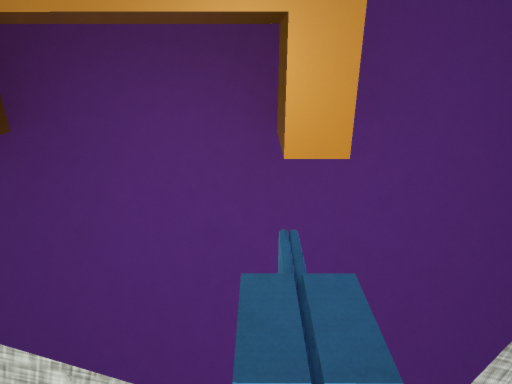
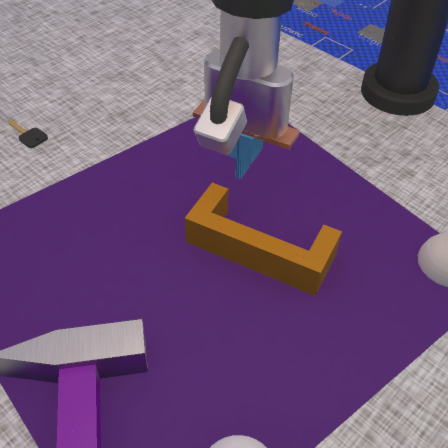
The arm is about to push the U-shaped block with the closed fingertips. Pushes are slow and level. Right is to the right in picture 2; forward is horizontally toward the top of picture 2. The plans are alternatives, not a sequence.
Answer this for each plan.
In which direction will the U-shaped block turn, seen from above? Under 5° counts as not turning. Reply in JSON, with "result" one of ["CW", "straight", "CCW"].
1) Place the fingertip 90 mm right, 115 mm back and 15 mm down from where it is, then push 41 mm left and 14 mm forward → {"result": "straight"}
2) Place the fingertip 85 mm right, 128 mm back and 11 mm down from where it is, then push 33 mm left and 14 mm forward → {"result": "straight"}
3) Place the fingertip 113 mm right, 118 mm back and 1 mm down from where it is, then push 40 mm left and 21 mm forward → {"result": "straight"}
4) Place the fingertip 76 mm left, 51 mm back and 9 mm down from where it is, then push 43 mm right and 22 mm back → {"result": "straight"}
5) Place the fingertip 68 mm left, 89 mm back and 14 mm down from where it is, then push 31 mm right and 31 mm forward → {"result": "CW"}
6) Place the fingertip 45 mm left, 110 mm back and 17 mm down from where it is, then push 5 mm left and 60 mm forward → {"result": "CW"}
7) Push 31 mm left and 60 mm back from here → {"result": "CCW"}
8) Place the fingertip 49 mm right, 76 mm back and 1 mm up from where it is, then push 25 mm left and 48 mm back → {"result": "CW"}
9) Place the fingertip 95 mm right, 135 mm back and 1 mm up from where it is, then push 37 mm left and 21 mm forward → {"result": "straight"}
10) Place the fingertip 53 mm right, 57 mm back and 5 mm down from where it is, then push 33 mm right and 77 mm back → {"result": "CW"}
